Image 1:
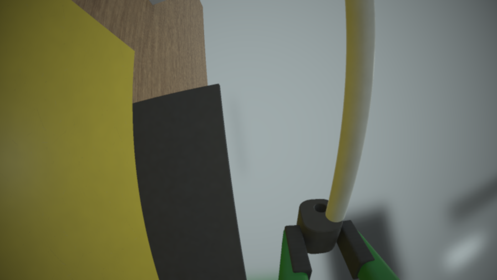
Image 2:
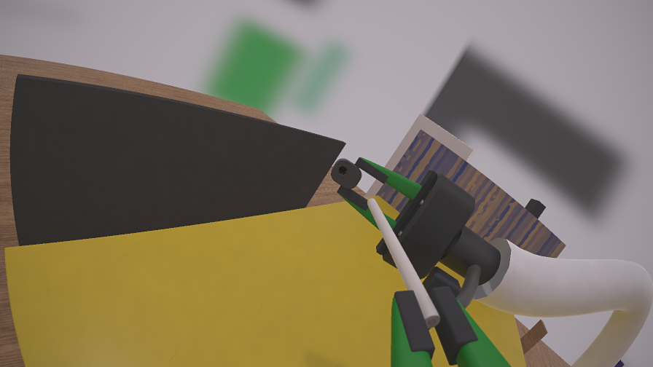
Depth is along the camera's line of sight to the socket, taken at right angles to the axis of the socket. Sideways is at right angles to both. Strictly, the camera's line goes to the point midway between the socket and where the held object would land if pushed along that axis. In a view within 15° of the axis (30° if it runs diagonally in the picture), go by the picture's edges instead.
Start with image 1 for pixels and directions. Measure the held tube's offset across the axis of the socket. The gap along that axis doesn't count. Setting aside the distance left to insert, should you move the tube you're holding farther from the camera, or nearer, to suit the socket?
Farther
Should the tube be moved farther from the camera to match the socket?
Yes
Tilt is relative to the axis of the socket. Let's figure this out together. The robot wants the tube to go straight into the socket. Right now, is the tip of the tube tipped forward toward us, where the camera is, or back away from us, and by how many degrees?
Back away from us, 6.2 degrees.
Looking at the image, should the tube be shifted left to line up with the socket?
Yes
